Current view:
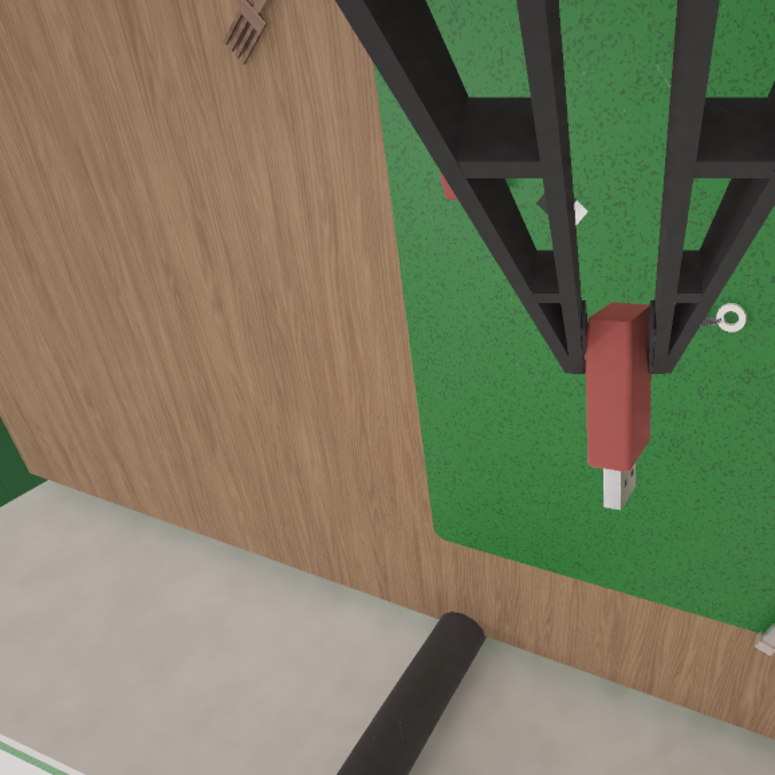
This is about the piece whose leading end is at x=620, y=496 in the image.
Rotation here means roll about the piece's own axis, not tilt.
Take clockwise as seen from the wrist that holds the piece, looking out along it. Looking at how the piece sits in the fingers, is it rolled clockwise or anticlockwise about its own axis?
Clockwise
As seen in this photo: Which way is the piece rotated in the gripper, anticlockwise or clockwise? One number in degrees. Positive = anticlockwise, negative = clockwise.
-18
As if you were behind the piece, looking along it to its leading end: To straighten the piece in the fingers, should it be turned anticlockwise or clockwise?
Anticlockwise
